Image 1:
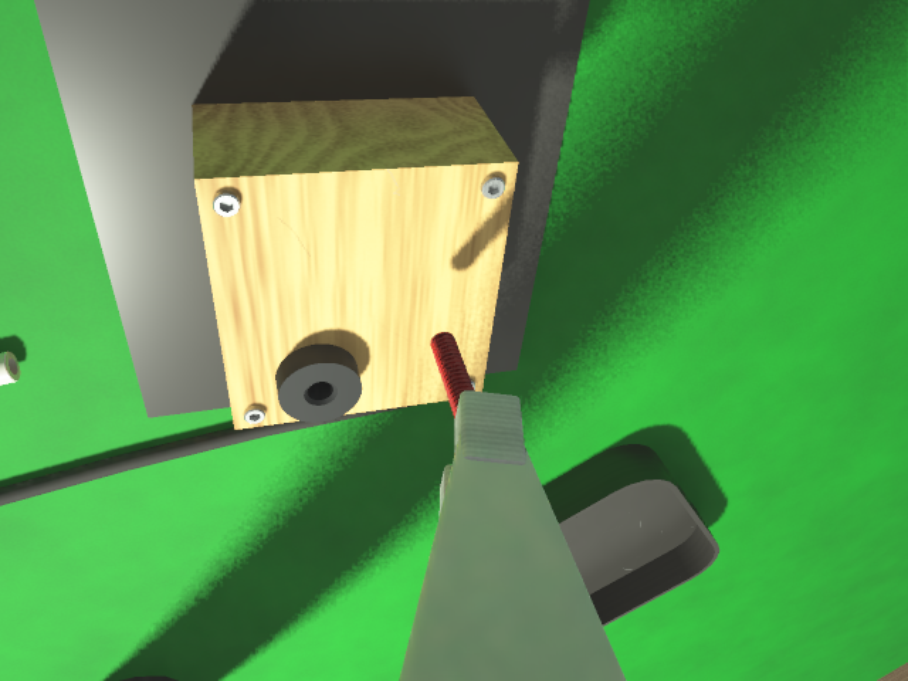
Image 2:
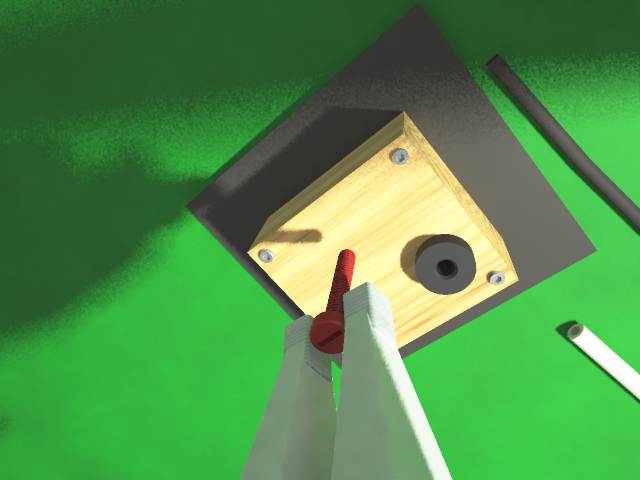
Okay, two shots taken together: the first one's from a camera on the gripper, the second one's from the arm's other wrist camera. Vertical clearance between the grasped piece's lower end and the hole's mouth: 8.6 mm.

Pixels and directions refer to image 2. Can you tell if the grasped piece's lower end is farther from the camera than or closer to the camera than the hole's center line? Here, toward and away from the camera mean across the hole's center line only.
closer

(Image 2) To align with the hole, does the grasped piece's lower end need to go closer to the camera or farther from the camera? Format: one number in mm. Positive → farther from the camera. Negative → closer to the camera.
8

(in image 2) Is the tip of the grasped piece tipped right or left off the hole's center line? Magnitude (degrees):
0°

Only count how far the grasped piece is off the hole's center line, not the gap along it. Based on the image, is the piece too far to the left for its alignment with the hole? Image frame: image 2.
Yes

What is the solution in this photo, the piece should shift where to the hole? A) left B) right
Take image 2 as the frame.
B

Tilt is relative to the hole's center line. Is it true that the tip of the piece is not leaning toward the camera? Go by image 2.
No

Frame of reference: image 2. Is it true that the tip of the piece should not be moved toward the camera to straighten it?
Yes
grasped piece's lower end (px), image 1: (442, 340)
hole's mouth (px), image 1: (320, 393)
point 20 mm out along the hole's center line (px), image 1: (332, 455)
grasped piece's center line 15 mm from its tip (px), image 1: (458, 385)
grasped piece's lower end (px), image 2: (347, 256)
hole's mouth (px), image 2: (445, 269)
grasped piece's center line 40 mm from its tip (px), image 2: (332, 329)
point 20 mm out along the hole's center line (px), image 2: (450, 300)
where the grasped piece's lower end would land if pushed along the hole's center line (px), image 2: (349, 245)
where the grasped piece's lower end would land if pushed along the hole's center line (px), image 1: (433, 317)
